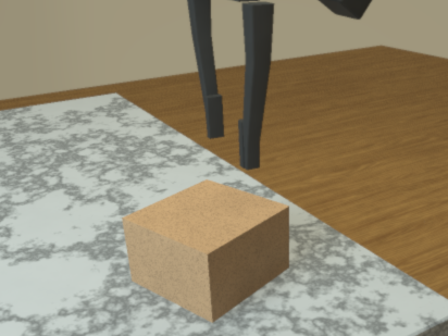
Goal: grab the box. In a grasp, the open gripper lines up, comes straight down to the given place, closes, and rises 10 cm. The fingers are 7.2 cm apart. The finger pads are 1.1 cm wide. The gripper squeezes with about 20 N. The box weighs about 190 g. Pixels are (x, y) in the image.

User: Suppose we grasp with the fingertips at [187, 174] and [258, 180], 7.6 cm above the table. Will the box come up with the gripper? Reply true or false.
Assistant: false
